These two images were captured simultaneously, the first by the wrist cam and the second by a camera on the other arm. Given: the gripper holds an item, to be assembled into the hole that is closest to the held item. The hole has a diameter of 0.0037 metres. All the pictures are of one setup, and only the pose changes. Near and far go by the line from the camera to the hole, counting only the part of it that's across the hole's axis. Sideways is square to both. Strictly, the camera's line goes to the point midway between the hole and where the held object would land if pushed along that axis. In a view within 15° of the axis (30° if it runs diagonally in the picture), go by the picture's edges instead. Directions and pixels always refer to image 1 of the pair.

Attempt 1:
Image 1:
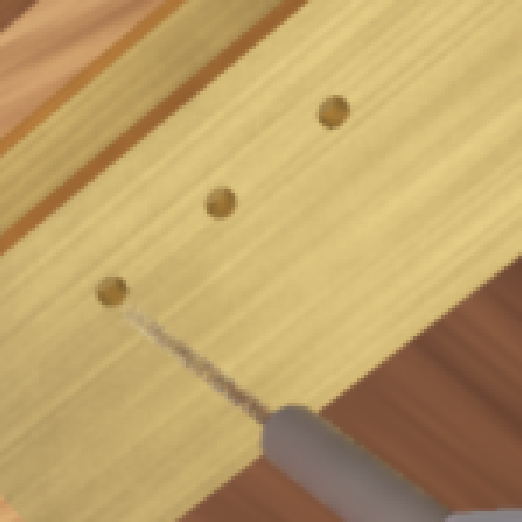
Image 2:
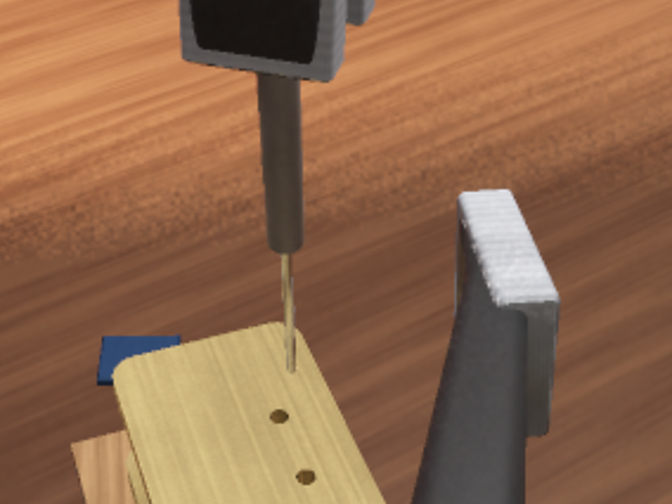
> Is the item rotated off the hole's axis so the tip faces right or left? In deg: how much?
left, 10°
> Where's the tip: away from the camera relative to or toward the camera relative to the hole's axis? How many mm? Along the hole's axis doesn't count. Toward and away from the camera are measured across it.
toward, 2.5 mm
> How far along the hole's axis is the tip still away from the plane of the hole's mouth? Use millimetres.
11.2 mm

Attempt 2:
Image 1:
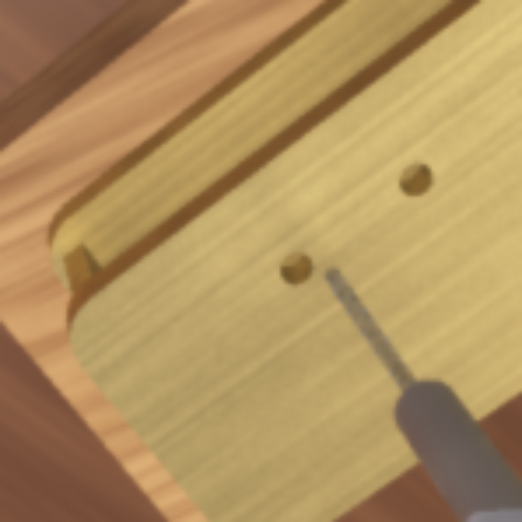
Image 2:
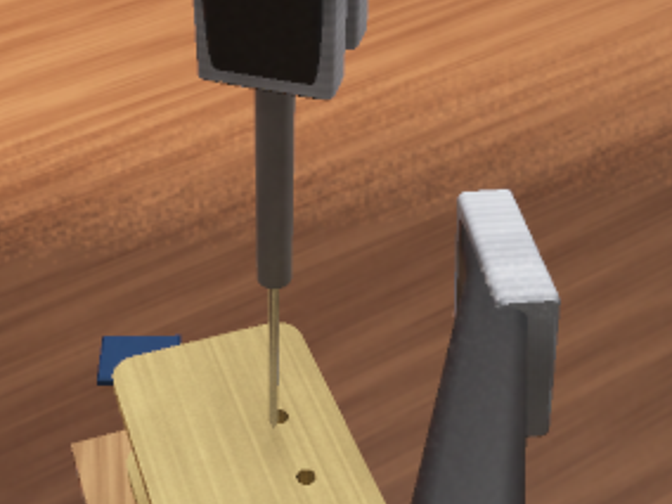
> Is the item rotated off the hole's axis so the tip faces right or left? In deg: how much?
left, 2°
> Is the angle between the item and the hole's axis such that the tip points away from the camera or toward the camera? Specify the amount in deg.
0°
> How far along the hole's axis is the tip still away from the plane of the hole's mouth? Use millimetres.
0.2 mm

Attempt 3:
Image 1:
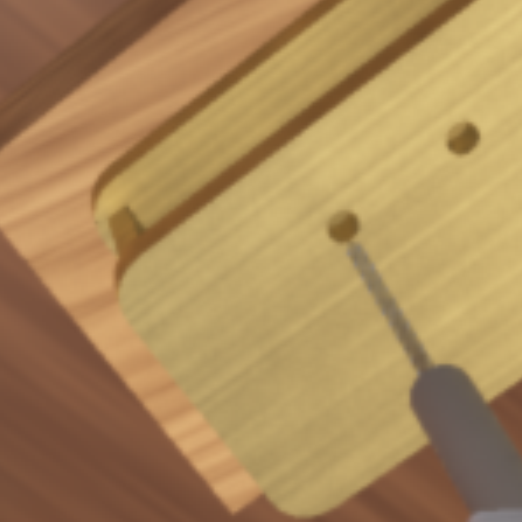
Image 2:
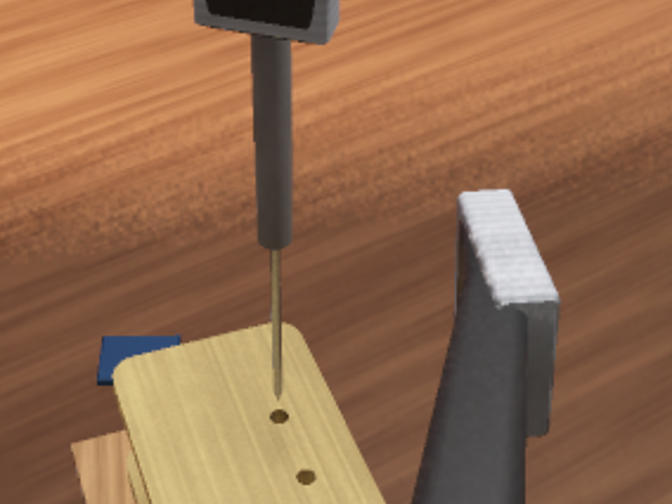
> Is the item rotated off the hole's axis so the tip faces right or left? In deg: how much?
0°
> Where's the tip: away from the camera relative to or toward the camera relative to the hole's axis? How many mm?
away, 0.1 mm
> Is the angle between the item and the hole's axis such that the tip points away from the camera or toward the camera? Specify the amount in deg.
0°
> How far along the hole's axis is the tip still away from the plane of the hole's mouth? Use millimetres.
4.6 mm

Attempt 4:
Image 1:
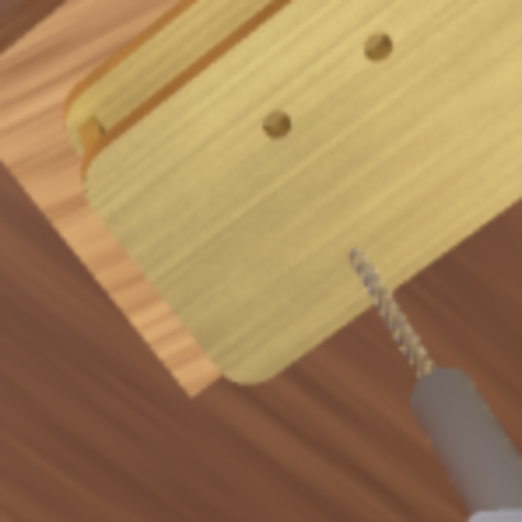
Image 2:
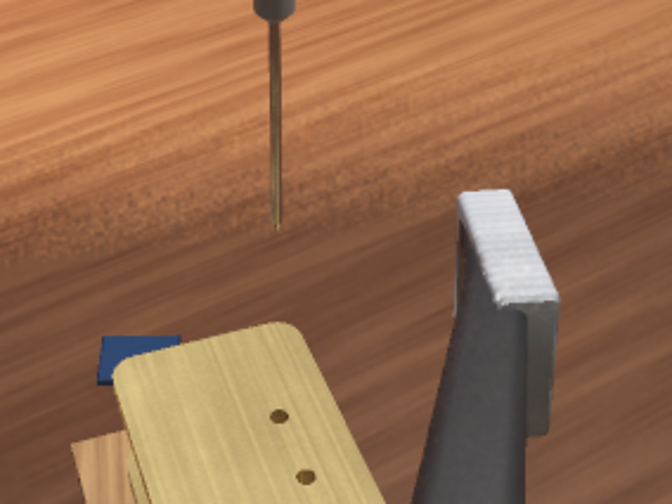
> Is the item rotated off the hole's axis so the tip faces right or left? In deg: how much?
0°
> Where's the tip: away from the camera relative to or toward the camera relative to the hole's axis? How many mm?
0.0 mm
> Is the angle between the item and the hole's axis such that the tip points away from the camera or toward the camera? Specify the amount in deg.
0°
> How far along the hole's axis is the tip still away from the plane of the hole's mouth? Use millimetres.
47.8 mm

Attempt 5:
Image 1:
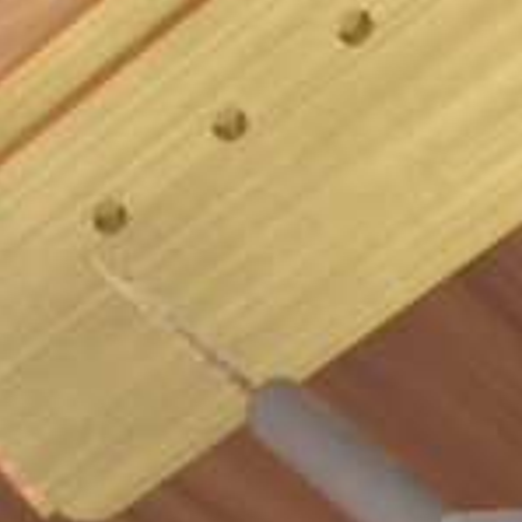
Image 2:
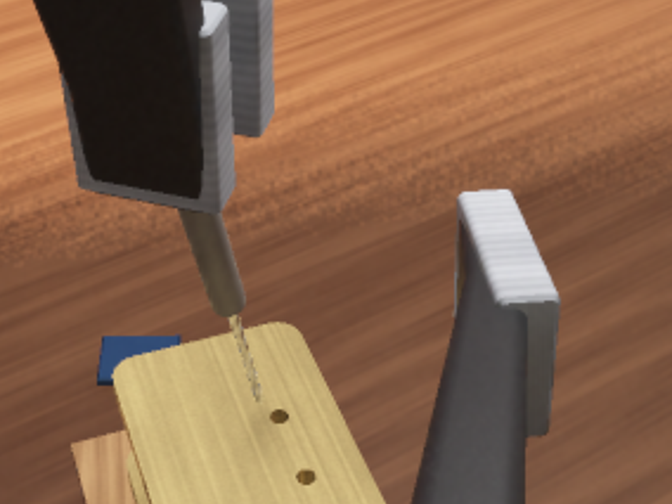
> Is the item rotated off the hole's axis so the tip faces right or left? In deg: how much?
left, 17°
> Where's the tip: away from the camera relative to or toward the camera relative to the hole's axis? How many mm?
away, 3.6 mm
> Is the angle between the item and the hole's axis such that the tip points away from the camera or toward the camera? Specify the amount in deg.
toward, 6°
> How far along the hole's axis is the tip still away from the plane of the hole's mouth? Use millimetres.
0.5 mm
